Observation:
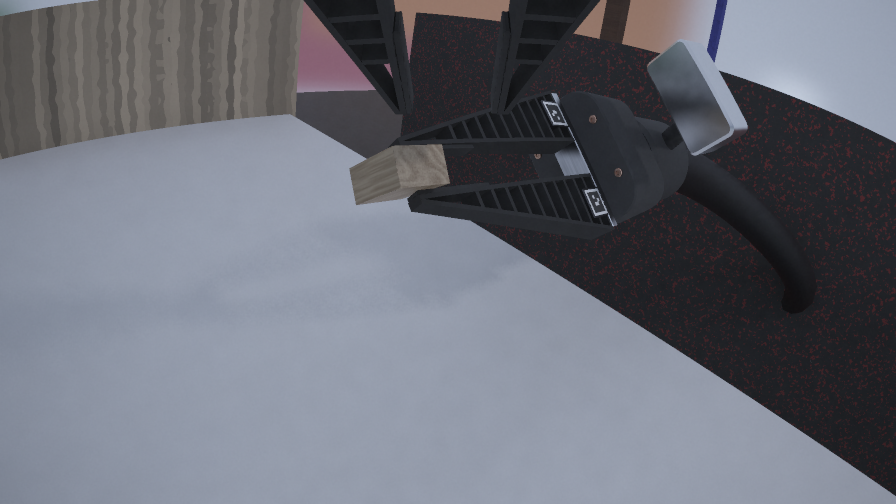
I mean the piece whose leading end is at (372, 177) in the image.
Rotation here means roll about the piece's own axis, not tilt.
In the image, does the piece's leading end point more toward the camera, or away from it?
toward
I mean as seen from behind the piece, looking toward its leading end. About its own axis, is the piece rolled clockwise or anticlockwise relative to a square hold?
anticlockwise
